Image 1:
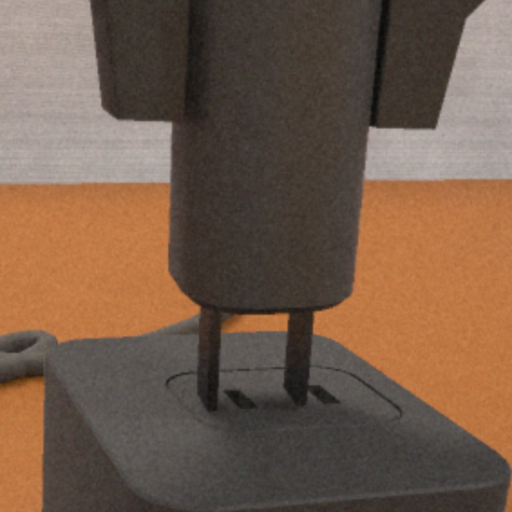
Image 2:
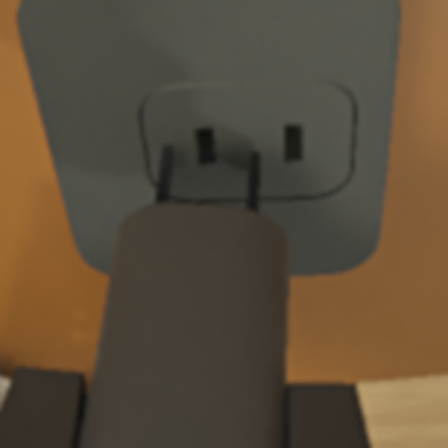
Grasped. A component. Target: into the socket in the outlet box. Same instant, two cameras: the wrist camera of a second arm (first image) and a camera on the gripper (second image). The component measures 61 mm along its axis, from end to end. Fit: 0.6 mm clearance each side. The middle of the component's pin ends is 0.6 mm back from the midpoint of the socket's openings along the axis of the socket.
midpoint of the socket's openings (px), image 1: [281, 396]
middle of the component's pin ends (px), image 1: [251, 400]
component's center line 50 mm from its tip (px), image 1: [273, 23]
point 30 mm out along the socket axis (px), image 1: [302, 186]
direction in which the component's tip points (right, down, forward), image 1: [-0.02, 0.91, 0.41]
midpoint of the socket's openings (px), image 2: [249, 145]
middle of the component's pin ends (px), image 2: [211, 160]
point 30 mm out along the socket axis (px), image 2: [250, 319]
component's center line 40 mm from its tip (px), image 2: [186, 411]
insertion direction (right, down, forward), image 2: [0.08, -0.63, 0.77]
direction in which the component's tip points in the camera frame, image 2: [0.12, -0.66, 0.74]
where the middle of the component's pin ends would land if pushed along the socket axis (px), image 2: [211, 157]
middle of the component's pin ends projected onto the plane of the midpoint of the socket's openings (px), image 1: [250, 404]

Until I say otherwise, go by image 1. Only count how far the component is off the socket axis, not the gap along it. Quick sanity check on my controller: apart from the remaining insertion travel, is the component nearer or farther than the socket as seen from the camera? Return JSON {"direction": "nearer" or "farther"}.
{"direction": "nearer"}

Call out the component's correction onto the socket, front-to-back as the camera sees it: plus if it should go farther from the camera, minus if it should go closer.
+4.5 mm

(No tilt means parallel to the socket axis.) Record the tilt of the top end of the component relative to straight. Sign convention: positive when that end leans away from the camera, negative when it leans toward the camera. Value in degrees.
-3°

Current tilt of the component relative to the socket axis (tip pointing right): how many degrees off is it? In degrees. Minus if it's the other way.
1

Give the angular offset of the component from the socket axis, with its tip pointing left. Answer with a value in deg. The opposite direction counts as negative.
-1

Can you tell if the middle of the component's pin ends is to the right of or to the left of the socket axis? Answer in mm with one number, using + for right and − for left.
-4.2

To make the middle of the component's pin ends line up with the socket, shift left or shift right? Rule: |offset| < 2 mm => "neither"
right
